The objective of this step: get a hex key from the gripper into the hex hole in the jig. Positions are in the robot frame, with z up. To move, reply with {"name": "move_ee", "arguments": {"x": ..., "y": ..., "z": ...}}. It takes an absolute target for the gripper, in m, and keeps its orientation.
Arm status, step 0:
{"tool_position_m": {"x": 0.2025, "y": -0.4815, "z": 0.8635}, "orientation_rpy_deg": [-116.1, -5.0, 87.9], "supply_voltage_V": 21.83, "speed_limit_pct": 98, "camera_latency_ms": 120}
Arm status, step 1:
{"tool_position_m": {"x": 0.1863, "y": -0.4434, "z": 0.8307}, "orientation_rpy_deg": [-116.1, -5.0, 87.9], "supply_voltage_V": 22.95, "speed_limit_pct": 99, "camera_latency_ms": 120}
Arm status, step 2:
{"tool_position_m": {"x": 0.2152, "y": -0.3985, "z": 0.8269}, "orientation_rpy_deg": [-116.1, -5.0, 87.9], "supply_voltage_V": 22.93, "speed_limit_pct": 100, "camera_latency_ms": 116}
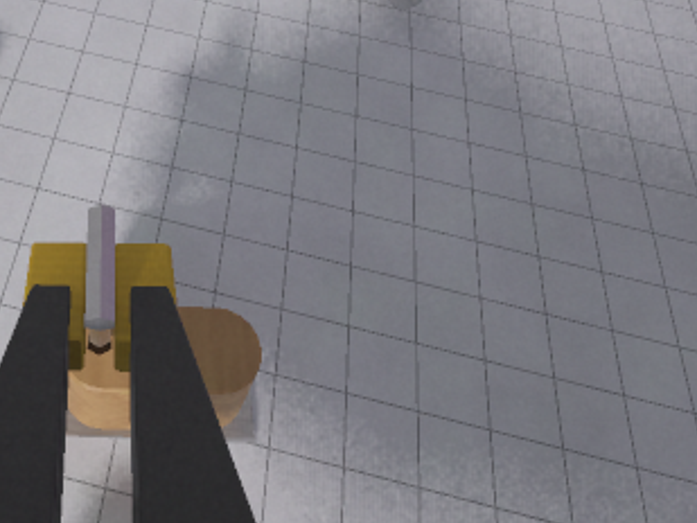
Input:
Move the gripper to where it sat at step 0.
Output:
{"name": "move_ee", "arguments": {"x": 0.2025, "y": -0.4815, "z": 0.8635}}

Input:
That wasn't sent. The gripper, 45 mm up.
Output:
{"name": "move_ee", "arguments": {"x": 0.2152, "y": -0.3985, "z": 0.8719}}

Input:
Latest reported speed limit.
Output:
100%
